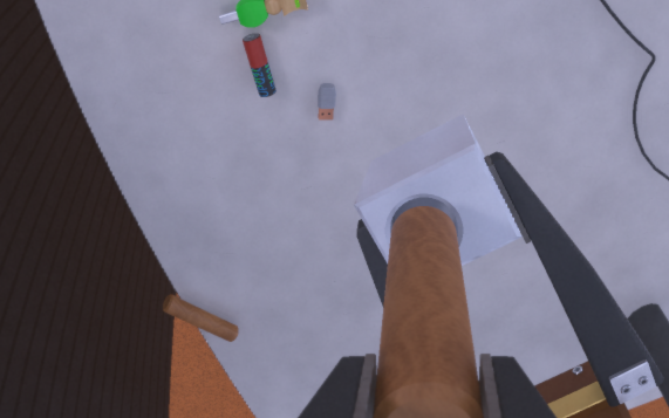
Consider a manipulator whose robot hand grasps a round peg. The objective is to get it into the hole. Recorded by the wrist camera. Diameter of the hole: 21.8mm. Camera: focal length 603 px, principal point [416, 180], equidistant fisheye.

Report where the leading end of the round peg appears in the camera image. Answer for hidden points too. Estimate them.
[423, 234]
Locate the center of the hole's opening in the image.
[424, 231]
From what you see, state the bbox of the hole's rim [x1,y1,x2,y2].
[390, 198, 458, 262]
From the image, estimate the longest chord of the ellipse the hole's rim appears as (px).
68
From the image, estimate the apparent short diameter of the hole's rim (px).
64
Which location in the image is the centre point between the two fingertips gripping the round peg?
[427, 371]
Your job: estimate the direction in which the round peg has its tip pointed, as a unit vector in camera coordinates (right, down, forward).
[0.00, -0.32, 0.95]
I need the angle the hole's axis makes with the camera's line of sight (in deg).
19
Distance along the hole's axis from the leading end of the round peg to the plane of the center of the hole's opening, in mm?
10 mm
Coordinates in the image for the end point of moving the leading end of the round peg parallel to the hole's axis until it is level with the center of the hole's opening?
[423, 223]
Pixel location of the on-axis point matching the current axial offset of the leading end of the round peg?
[423, 242]
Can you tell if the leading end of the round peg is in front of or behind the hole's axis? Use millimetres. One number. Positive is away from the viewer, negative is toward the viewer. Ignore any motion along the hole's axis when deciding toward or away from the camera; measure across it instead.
-3
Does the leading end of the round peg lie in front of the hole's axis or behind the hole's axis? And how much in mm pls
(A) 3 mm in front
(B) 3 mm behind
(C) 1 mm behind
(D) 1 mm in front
A
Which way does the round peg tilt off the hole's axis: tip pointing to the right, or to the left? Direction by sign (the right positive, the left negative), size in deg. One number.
-1
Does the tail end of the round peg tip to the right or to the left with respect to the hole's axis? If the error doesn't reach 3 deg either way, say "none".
none
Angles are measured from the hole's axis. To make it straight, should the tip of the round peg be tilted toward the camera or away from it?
The tip should be tilted 4° away from the camera.
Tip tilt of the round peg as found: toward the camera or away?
As found, the tip is tilted 4° toward the camera.
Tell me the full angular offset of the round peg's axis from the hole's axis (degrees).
4
